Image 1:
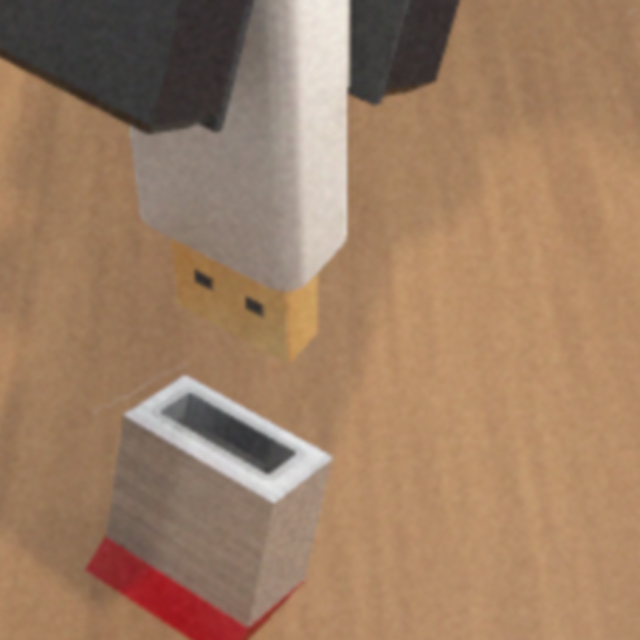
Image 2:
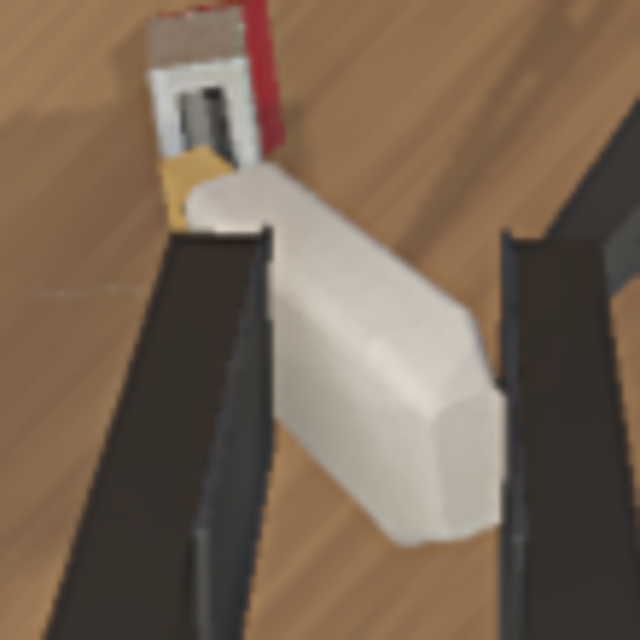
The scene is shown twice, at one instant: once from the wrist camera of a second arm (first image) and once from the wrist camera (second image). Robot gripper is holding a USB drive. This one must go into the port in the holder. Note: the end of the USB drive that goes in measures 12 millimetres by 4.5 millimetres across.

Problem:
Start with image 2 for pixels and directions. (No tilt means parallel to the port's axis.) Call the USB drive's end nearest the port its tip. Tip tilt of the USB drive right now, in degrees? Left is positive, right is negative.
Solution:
+20.5°

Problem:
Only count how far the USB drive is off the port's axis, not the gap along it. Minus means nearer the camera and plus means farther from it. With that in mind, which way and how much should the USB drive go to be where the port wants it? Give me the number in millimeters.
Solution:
-1.5 mm

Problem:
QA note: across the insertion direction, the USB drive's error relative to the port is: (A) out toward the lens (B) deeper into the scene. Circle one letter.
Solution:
B

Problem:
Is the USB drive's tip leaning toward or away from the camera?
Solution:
It's leaning away from the camera.

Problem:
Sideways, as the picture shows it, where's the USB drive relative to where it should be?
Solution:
Too far left

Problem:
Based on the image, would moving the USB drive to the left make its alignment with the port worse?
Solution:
Yes

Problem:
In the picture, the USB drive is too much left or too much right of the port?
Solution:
Too much left

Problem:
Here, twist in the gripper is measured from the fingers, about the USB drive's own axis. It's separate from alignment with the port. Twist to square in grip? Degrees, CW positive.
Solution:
+9.5°
